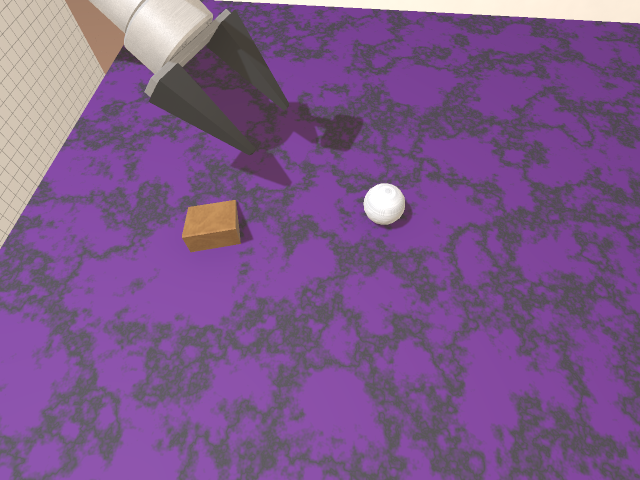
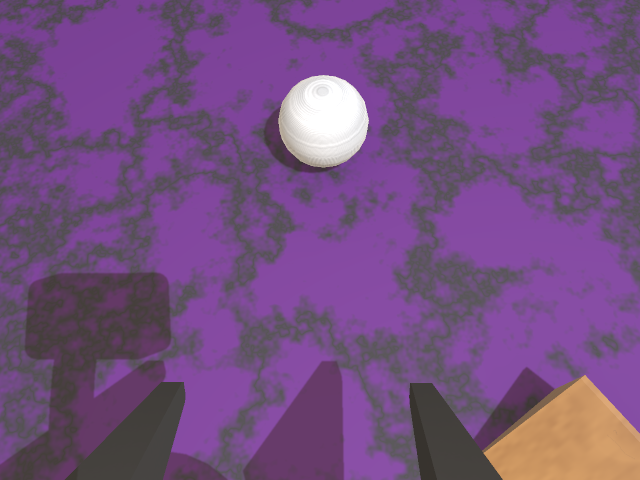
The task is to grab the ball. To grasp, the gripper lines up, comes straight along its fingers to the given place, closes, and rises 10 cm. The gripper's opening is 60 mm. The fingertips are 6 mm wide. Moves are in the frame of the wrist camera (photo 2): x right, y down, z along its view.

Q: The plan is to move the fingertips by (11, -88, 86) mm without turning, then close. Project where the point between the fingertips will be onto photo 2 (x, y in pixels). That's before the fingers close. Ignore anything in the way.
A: (330, 128)

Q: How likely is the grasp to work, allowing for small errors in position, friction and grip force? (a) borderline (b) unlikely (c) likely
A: a
